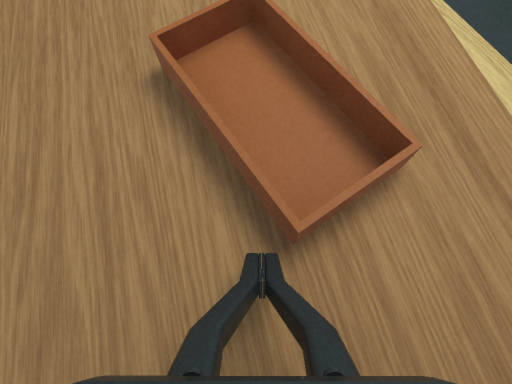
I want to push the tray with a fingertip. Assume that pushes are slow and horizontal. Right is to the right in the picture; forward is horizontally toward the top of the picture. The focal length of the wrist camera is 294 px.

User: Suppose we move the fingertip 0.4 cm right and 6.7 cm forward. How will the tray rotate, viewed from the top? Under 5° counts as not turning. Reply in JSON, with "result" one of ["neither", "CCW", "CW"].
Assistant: {"result": "CCW"}

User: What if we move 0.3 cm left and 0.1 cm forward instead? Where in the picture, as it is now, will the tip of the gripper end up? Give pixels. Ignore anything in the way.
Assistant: [255, 259]

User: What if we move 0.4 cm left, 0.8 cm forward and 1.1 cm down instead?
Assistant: [254, 249]
